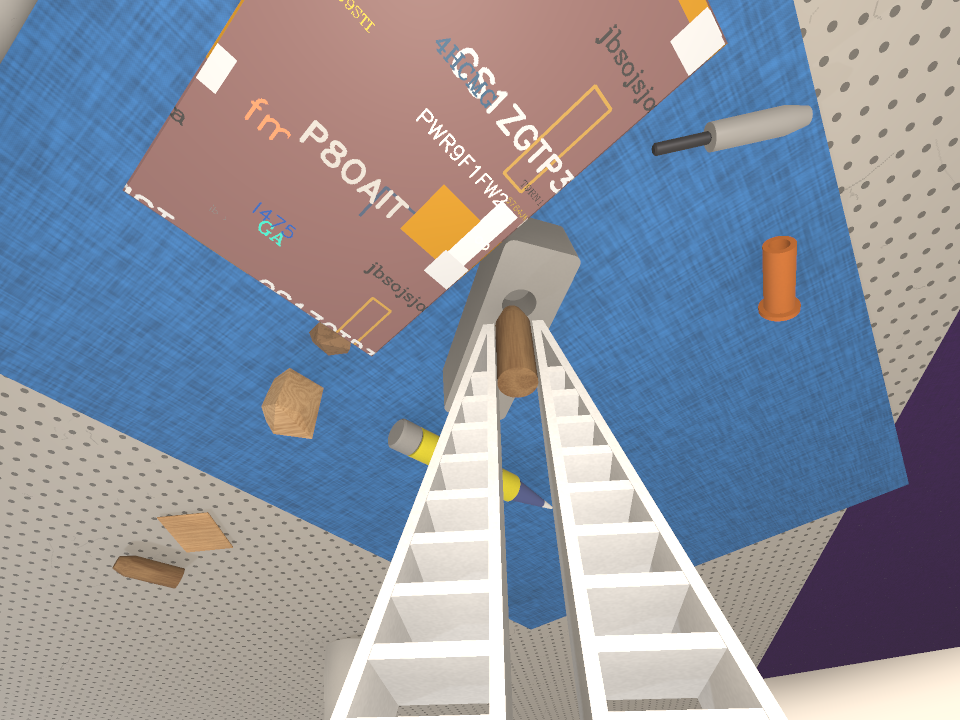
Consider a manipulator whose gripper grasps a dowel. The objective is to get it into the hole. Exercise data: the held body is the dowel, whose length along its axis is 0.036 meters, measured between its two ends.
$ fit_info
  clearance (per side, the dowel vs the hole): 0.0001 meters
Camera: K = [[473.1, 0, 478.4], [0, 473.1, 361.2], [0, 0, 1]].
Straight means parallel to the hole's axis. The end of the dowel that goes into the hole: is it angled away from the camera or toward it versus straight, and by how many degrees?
Away from the camera, 2°
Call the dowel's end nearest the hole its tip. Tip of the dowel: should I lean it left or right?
Left.
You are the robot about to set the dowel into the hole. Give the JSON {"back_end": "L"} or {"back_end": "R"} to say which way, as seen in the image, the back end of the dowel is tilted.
{"back_end": "L"}
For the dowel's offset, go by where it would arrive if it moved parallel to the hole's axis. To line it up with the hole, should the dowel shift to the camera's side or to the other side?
the camera's side
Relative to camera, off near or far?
Far
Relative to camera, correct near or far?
Near
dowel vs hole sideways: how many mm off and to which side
3.3 mm, left
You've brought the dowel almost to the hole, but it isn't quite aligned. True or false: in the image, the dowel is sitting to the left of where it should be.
True
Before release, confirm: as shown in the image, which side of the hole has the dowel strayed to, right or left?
Left
